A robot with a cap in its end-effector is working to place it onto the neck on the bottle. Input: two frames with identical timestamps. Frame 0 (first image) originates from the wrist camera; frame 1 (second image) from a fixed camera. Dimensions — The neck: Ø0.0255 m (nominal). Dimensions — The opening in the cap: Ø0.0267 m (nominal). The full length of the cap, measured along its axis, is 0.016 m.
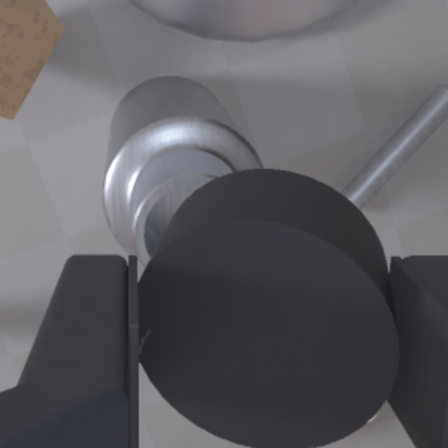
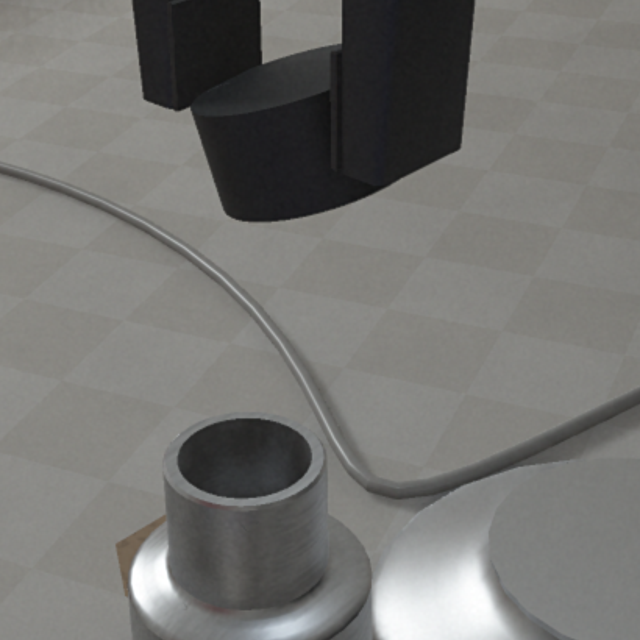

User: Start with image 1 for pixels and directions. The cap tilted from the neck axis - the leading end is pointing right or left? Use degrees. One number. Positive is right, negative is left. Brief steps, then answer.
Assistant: Leading end at [269, 271]
10 mm back along its center line: [262, 312]
If it were straight, that would be at [287, 307]
The difference has a component of 24.8 px left
At about 8.41 px/mm, that's 24.8 / 8.41 = 2.9 mm
Its back end leans asin(2.9 / 10) = 17° that way, so its leading end points right
So: 17
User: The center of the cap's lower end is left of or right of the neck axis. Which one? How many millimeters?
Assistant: 9.3 mm right
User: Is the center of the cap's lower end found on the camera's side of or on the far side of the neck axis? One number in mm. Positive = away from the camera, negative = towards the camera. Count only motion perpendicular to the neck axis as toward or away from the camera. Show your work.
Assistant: Image 1: leading end at [269, 271], neck at [195, 233]
Image 2: leading end at [321, 180], neck at [244, 456]
Let g be the gap along the axis, d the offset away from image 1's camera, and s the offset to the right in image 1
s ≈ 9.3 mm
In image 1 it looks 7.1 mm out along the axis: 0.38 g + 0.92 d - 0.08 s = 7.1
In image 2 it looks 38.6 mm out along the axis: 0.81 g - 0.52 d - 0.27 s = 38.6
Solving: g = 44.4 mm, d = -9.8 mm
So: -9.8
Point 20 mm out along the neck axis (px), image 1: [206, 277]
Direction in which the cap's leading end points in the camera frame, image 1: [0.29, -0.28, 0.91]
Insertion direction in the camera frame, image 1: [0.01, -0.21, 0.98]
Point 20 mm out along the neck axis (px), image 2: [239, 345]
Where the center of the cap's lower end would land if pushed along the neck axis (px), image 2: [325, 435]
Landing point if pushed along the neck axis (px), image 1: [223, 174]
